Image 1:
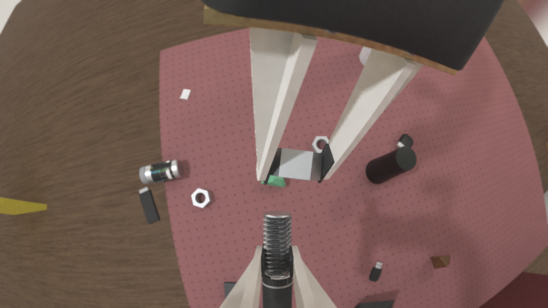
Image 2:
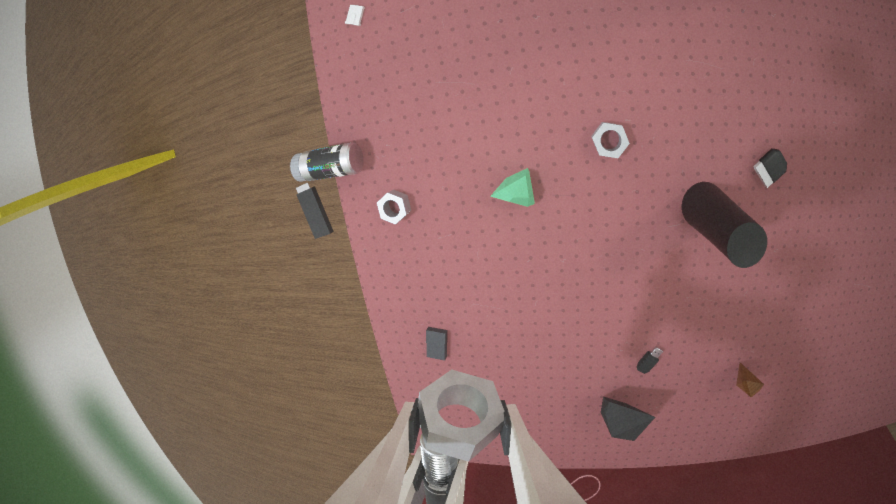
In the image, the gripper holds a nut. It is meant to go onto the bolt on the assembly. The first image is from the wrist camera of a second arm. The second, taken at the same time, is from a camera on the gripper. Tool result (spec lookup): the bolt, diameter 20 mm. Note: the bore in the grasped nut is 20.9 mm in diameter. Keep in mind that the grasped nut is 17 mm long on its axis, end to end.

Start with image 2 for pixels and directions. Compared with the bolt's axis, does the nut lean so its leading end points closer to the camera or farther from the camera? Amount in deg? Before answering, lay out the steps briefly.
Leading end at [457, 424]
10 mm back along its center line: [460, 413]
If it were straight, that would be at [457, 412]
The difference has a component of 1.2 px closer to the camera
At about 1.96 px/mm, that's 1.2 / 1.96 = 0.6 mm
Its rear end leans asin(0.6 / 10) = 3° that way, so its leading end points farther from the camera
Answer: Farther, 3°
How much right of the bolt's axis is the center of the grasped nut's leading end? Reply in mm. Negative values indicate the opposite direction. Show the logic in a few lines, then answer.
Leading end at [457, 424], bolt at [439, 439]
Gap along the axis ≈ 24.3 mm
Pushed straight on, it lands at [456, 449]
Its miss has a component of 16.9 px right
Scale that way ≈ 2.06 px/mm
Offset = 16.9 / 2.06 = 8.2 mm
Answer: +8.2
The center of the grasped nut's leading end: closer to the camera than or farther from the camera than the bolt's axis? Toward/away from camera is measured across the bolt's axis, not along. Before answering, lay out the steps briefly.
Image 2: leading end at [457, 424], bolt at [439, 439]
Image 1: leading end at [292, 177], bolt at [277, 212]
Let g be the gap along the axis, d the offset away from image 2's camera, and s the offset to the right in image 2
s ≈ 8.2 mm
In image 2 it looks 6.2 mm out along the axis: 0.49 g + 0.87 d - 0.04 s = 6.2
In image 1 it looks 23.2 mm out along the axis: 0.98 g + 0.18 d + 0.05 s = 23.2
Solving: g = 24.4 mm, d = -6.2 mm
Answer: Closer
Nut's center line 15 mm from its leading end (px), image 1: [295, 154]
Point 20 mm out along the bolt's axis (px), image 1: [277, 183]
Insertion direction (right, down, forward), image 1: [0.00, 1.00, -0.06]
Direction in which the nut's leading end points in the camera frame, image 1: [-0.12, 0.99, -0.03]
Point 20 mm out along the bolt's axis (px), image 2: [438, 418]
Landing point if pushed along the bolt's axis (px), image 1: [292, 213]
